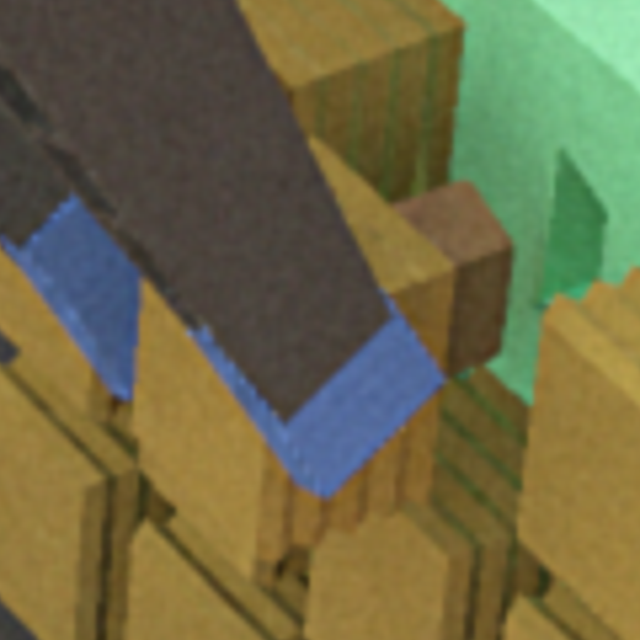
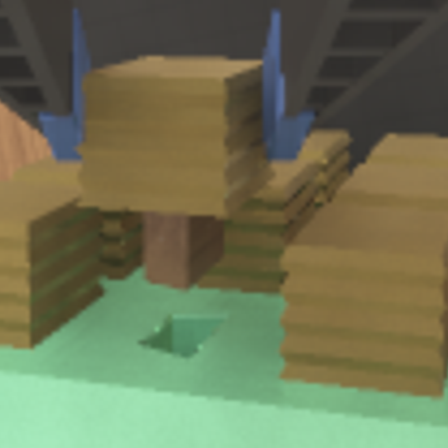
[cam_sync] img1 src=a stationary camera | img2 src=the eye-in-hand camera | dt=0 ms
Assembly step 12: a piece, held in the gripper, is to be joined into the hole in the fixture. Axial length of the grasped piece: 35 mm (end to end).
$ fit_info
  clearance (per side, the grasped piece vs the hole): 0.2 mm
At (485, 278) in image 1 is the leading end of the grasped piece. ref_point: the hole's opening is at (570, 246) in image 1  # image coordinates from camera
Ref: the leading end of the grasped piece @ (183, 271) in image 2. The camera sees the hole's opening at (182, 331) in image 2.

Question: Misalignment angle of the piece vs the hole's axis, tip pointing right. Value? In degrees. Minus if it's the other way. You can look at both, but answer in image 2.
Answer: 0
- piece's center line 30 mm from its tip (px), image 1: (244, 369)
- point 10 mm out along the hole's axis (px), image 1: (491, 276)
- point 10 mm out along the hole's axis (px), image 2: (182, 275)
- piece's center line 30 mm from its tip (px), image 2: (182, 97)
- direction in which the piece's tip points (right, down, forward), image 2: [-0.01, 0.99, 0.16]
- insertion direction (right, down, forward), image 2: [-0.01, 0.99, 0.15]
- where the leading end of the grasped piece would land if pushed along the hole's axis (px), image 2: (183, 331)
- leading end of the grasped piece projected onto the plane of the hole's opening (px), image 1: (570, 245)
